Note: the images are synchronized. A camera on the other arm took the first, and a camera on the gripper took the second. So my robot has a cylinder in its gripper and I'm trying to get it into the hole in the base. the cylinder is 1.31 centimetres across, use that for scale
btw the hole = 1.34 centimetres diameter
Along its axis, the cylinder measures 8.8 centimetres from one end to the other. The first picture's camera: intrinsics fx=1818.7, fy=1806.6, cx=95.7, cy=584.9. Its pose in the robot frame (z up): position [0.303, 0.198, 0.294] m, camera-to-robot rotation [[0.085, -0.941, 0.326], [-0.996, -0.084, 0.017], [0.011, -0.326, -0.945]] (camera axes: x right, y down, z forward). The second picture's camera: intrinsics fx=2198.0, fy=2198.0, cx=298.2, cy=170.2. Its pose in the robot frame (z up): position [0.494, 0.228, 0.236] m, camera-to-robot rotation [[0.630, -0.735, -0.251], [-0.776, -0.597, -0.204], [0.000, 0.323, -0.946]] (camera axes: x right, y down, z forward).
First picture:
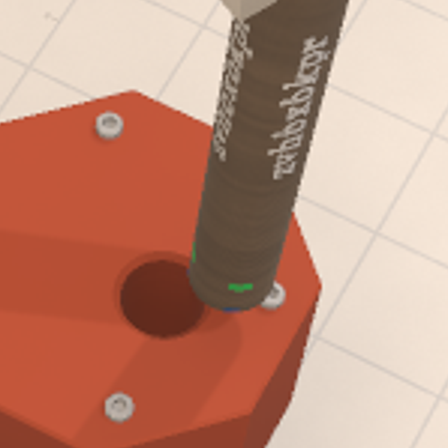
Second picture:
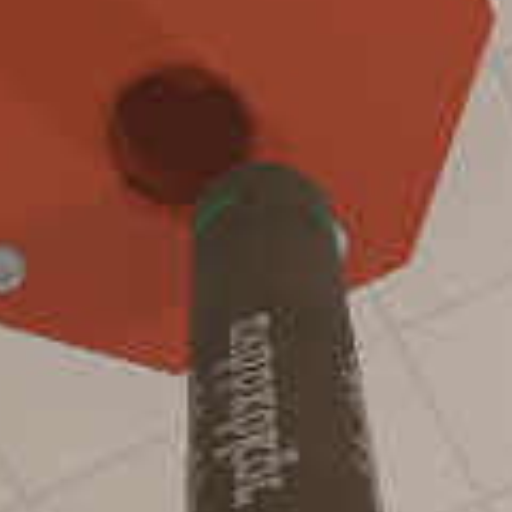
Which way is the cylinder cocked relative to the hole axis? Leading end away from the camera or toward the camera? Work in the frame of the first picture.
Toward
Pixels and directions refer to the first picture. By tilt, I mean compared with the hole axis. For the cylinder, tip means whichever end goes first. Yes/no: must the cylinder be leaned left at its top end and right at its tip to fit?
yes
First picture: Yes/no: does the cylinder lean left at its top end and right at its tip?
no
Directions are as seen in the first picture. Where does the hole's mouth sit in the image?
(163, 295)
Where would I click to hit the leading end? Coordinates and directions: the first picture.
(230, 277)
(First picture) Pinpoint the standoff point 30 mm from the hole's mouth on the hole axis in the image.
(173, 192)
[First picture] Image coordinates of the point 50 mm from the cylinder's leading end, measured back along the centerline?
(275, 74)
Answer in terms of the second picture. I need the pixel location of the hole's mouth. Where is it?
(176, 142)
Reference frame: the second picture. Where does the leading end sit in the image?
(262, 228)
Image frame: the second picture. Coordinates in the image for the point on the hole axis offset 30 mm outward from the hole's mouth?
(156, 260)
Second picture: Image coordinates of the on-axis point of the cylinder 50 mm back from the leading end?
(281, 477)
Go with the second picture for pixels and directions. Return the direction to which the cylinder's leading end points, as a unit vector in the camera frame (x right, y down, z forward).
[-0.04, -0.32, 0.95]
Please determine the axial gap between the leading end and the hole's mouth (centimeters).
0.67 cm
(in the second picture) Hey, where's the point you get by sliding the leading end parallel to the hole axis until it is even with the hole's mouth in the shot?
(263, 203)
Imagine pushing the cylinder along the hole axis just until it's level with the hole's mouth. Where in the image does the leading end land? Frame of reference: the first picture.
(227, 297)
